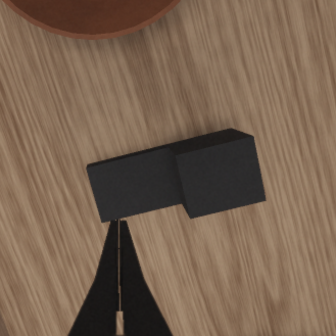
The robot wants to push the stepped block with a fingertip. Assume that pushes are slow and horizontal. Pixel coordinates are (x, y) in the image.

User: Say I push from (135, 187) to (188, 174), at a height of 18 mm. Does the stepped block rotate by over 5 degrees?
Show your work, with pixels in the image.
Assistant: In the image, it goes mostly right.
The center of mass is at (189, 174).
The push's line passes through the center of mass.
Pushing right, through the center of mass, slides it with almost no turn.
Answer: No.
